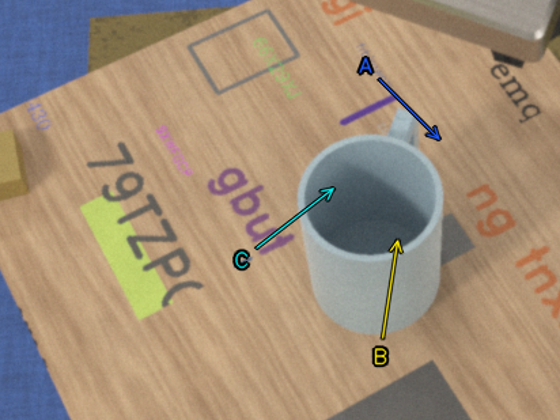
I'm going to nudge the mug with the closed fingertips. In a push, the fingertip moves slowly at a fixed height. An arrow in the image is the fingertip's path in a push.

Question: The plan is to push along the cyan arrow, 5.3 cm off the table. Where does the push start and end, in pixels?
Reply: From (256, 248) to (332, 188)

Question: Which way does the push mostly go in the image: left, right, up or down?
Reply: right

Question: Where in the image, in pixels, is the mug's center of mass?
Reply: (376, 233)

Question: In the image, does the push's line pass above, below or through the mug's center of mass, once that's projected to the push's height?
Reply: Above it

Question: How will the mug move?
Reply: It slides, and turns clockwise by about 35° (seen from above).
